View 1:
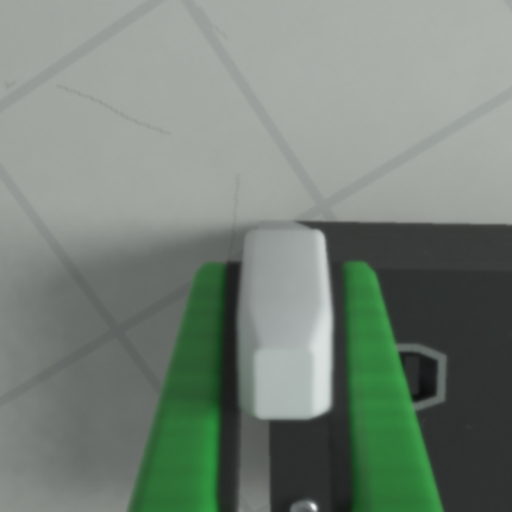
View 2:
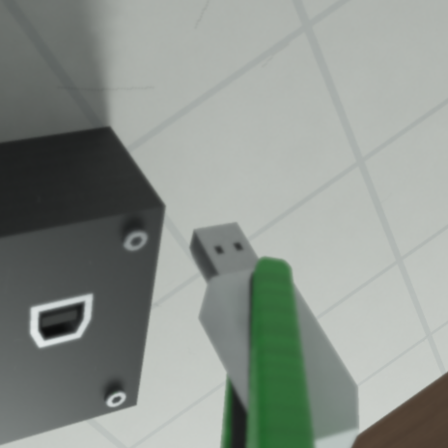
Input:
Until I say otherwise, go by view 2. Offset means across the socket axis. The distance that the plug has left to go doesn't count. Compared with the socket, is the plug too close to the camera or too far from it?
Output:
Too close
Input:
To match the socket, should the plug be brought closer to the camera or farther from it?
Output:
Farther
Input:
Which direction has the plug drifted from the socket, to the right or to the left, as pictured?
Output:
It has drifted to the right.
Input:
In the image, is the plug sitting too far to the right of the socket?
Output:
Yes
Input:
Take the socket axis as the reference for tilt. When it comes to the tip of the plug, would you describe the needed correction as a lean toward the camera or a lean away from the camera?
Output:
Away
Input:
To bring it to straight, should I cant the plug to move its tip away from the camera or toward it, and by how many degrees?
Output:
Tip away from the camera, 3°
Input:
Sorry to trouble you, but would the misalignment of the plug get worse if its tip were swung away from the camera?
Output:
No
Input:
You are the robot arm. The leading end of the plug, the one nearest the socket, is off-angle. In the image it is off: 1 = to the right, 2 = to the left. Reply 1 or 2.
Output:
1
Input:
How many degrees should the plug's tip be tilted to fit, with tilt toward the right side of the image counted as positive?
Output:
-4°
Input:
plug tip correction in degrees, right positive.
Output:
-4
